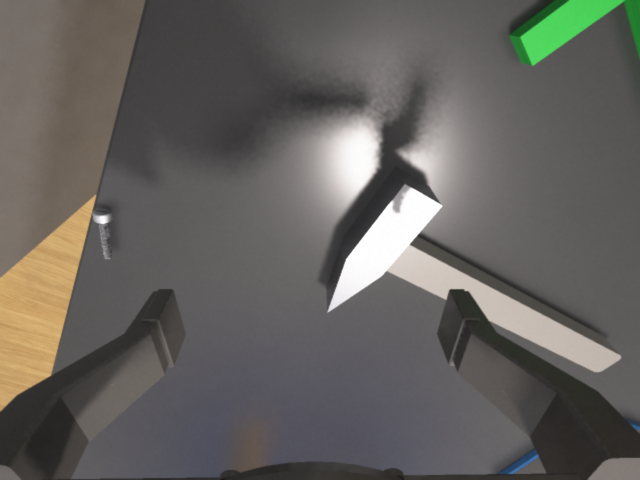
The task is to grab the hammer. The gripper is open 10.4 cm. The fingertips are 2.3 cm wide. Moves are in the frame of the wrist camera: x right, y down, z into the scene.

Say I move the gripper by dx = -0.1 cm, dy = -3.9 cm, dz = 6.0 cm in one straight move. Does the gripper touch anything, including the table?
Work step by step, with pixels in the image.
Path of the gripper's tip: (312, 312) to (312, 221)
Height above the table: 8.4 cm to 1.3 cm
After 6.1 cm, a finger hits the hammer at (422, 212).
Answer: Yes.

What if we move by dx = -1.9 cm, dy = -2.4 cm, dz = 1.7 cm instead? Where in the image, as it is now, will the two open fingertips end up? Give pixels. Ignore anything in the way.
(152, 250) and (387, 251)

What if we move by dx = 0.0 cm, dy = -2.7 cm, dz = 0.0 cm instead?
(180, 245) and (442, 245)
